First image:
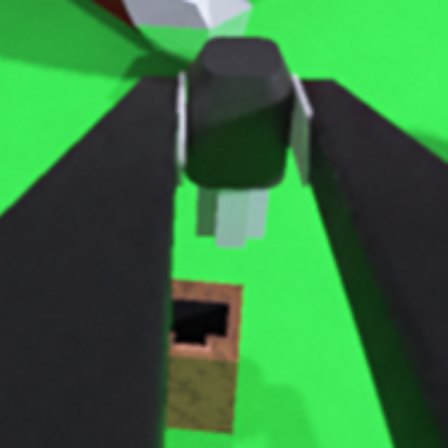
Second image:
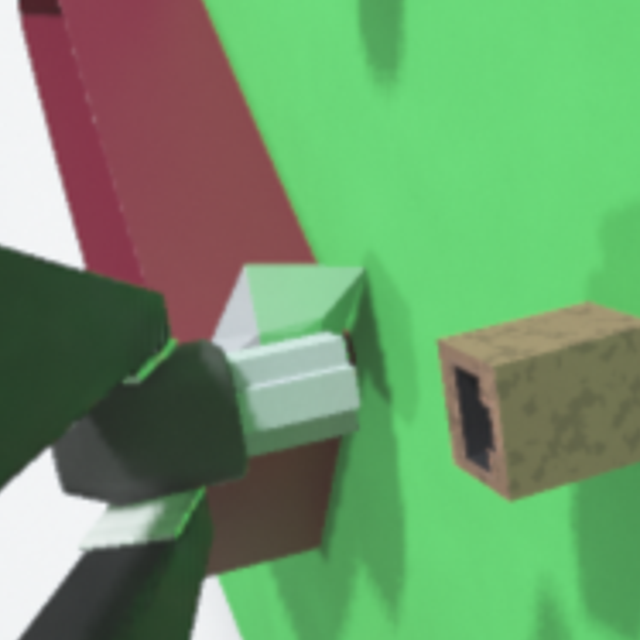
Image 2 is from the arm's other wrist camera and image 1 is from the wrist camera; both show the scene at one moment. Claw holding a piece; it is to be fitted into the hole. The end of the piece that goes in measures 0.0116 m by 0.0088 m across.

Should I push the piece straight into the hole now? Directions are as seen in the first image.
No. Turn the piece 5° clockwise, as seen from its rear end. Move the piece 5.5 mm to the left and 11.1 mm nearer to the camera. Then guide it straight in.
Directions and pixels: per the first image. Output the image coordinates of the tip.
(228,224)
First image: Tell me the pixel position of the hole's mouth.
(192,317)
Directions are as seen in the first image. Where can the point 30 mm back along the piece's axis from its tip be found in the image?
(239,89)
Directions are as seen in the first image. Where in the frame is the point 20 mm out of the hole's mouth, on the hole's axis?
(195,237)
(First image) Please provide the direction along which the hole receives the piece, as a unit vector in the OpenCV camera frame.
[-0.01, 0.79, 0.61]
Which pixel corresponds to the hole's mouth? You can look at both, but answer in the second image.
(472,418)
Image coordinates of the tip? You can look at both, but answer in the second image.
(343,380)
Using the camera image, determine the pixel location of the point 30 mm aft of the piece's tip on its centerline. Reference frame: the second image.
(105,432)
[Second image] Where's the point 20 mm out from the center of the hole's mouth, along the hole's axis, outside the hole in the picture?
(313,460)
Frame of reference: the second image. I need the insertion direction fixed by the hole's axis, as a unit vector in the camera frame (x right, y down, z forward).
[0.91, -0.18, 0.37]
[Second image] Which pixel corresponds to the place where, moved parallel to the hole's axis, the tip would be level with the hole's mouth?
(429,359)
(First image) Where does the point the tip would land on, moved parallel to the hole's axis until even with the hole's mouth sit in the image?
(226,268)
